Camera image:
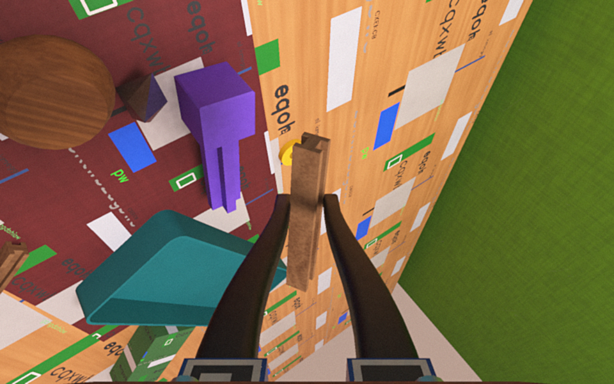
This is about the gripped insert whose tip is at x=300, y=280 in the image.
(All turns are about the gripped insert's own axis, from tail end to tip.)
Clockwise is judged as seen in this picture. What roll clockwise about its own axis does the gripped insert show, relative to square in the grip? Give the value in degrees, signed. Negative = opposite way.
23.2
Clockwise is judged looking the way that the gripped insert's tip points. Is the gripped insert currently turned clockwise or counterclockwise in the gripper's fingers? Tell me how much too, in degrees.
Clockwise, 23.2 deg
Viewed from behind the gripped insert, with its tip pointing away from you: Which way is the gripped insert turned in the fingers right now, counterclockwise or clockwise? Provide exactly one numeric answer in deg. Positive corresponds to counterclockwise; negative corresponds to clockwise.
-23.2
